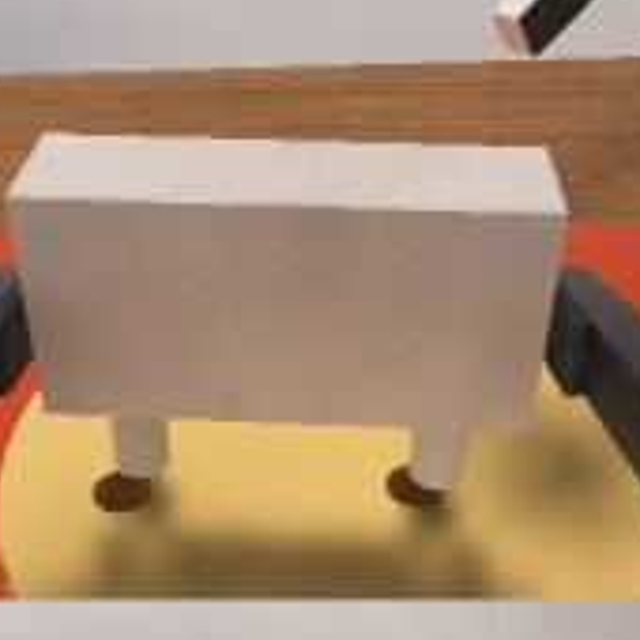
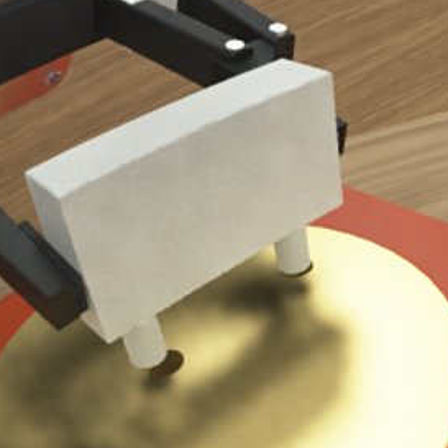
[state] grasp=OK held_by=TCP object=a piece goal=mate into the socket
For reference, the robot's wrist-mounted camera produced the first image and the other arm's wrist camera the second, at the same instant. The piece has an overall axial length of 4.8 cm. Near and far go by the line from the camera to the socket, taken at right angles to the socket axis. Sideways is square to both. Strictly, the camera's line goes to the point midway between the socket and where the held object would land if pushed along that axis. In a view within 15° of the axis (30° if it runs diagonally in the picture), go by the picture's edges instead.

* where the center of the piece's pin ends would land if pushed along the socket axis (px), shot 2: [227, 319]
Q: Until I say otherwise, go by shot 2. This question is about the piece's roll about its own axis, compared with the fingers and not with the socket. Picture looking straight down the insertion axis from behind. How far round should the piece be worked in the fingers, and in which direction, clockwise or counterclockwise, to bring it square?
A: 4° counterclockwise
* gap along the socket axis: 3 mm
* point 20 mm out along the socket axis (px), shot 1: [268, 381]
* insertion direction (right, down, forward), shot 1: [-0.01, 0.83, 0.56]
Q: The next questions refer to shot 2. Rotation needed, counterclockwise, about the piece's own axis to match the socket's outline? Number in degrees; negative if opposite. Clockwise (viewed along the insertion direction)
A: 5
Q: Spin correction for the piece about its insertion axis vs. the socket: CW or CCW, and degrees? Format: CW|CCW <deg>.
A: CCW 5
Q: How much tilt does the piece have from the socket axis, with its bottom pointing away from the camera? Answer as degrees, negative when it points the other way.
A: 0
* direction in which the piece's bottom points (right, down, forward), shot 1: [0.00, 0.82, 0.57]
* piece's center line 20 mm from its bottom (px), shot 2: [208, 235]
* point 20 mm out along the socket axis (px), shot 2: [217, 240]
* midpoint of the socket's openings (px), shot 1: [269, 488]
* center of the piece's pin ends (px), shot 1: [289, 466]
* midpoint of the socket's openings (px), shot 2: [233, 311]
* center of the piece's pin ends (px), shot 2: [225, 308]
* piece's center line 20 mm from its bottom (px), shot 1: [288, 357]
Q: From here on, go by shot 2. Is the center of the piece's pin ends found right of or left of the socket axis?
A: left
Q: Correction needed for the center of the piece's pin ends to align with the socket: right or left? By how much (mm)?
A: 2 mm right
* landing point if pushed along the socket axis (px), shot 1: [289, 483]
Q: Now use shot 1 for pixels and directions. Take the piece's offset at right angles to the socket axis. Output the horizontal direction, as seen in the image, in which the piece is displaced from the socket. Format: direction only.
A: right
